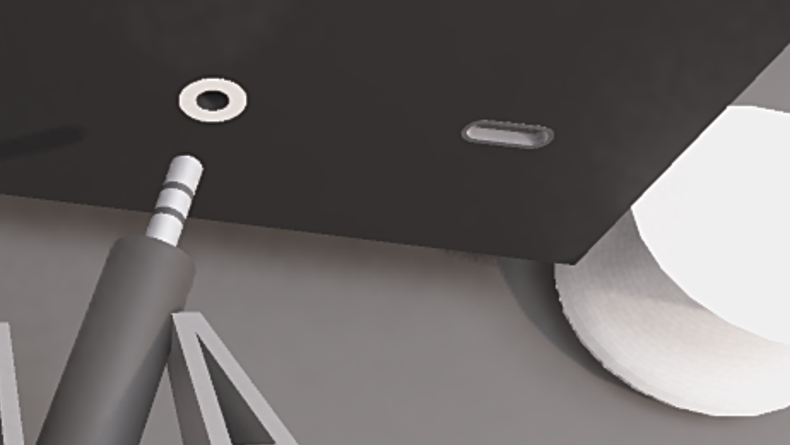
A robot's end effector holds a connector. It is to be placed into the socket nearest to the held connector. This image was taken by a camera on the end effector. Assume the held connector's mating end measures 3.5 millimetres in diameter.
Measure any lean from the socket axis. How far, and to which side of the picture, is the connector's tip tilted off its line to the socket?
12° to the right
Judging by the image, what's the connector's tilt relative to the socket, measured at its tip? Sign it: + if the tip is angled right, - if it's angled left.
12°
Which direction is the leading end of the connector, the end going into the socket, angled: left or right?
right
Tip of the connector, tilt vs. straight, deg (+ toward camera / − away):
-2°
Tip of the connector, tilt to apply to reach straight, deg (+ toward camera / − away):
2°
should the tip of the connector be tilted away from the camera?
no
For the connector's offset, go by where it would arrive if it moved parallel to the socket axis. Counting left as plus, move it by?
-2 mm
